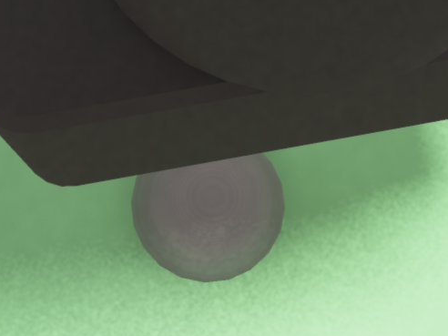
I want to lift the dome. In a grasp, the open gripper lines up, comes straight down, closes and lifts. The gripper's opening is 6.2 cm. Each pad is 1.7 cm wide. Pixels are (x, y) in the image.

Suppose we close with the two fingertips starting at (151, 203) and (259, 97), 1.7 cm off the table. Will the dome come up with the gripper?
No
